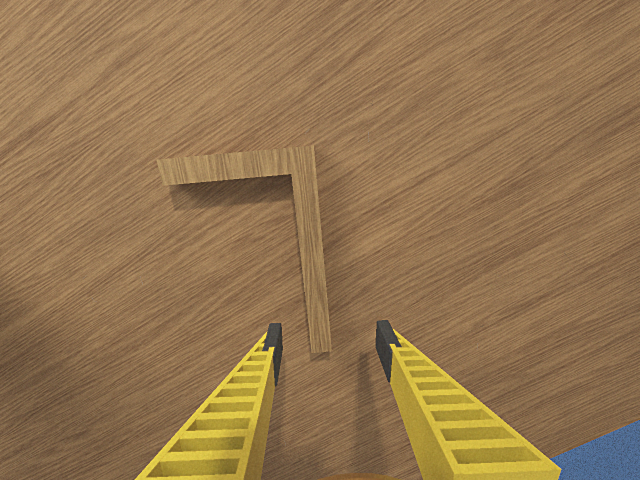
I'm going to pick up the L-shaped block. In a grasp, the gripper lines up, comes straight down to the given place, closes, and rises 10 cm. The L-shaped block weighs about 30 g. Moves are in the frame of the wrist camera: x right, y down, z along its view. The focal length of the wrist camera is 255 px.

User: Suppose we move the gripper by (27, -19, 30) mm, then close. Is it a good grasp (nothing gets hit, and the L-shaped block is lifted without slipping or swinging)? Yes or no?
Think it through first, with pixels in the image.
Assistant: Open fingertips: (323, 297) and (402, 295)
Their height above the table: 6 mm
Way in: a finger hits the L-shaped block at (323, 313).
Answer: No
